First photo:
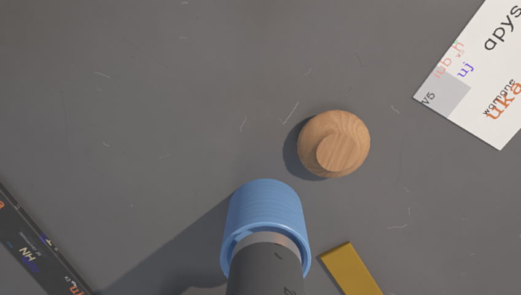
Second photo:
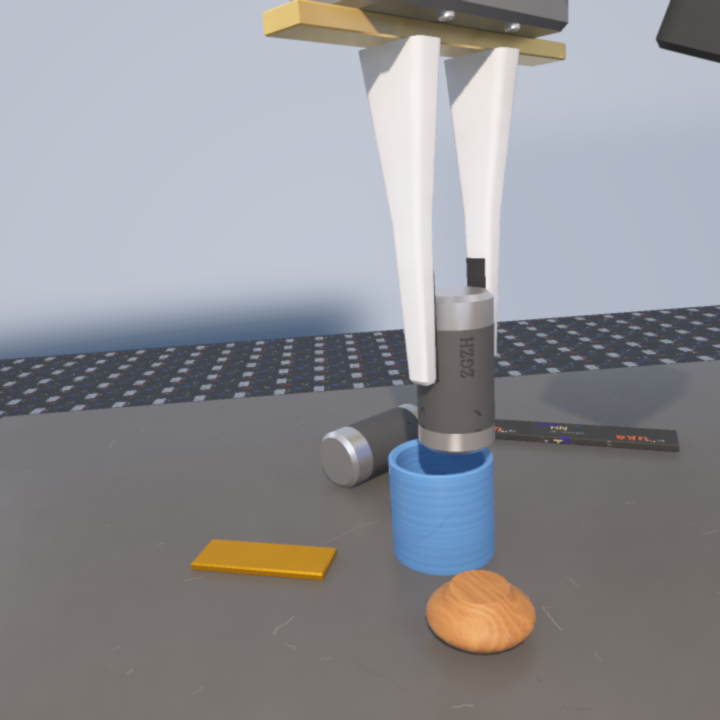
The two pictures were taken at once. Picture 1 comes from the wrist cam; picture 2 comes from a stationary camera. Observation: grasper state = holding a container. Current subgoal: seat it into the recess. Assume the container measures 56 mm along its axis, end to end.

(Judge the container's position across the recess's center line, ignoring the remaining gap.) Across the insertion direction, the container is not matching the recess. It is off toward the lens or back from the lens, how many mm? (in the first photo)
Toward the lens, 8.2 mm.
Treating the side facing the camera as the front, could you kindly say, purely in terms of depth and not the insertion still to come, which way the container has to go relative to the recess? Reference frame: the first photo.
Toward the back
